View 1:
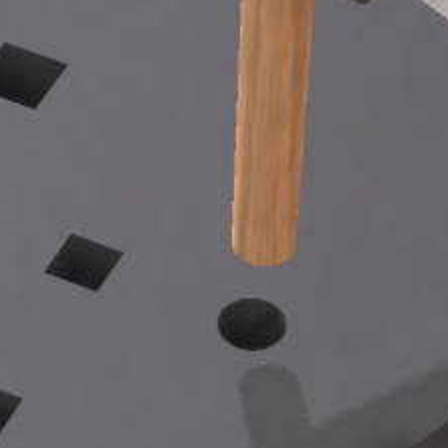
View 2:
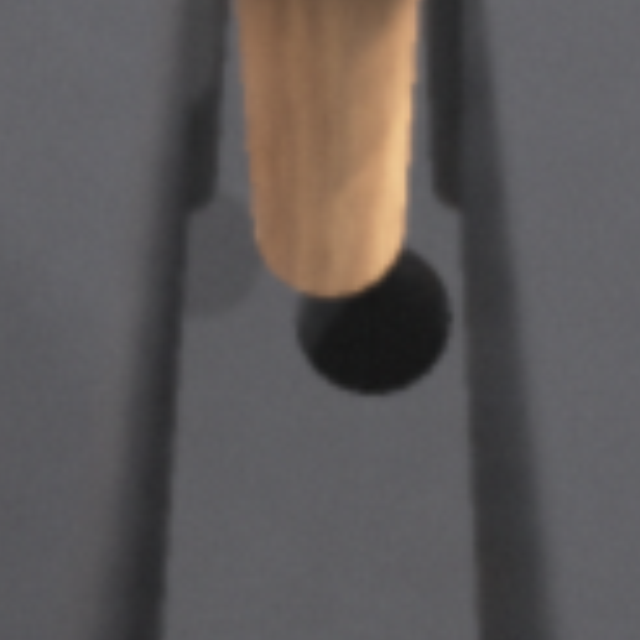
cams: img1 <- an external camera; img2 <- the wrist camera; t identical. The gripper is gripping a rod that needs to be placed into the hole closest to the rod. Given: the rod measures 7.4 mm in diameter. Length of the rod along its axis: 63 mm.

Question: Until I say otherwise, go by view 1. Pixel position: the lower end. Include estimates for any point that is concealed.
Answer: x=263, y=247
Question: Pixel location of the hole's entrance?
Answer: x=252, y=324
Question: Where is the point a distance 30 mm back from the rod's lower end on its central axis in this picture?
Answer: x=274, y=51
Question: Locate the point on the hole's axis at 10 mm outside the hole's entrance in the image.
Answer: x=255, y=268
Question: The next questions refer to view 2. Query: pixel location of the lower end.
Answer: x=328, y=227
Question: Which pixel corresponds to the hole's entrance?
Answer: x=373, y=317
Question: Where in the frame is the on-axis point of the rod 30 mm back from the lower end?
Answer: x=327, y=36
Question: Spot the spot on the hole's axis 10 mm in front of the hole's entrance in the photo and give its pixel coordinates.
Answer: x=374, y=269
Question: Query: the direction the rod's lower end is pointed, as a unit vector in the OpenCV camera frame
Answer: [-0.02, 0.42, 0.91]
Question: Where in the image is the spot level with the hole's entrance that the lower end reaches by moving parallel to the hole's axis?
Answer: x=329, y=307
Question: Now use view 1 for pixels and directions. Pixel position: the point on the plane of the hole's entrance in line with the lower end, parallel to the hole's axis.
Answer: x=258, y=338
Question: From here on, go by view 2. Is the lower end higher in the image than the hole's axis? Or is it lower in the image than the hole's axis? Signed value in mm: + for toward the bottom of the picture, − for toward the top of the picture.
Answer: -0.6
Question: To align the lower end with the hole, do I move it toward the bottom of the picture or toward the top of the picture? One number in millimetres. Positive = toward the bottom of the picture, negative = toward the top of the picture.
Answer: 0.6
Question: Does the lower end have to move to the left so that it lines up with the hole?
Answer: no
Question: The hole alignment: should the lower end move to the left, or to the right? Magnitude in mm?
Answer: right, 2.4 mm
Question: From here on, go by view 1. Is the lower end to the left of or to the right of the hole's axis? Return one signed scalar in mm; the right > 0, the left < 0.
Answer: 0.9
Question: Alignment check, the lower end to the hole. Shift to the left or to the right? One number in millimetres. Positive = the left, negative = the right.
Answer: 0.9
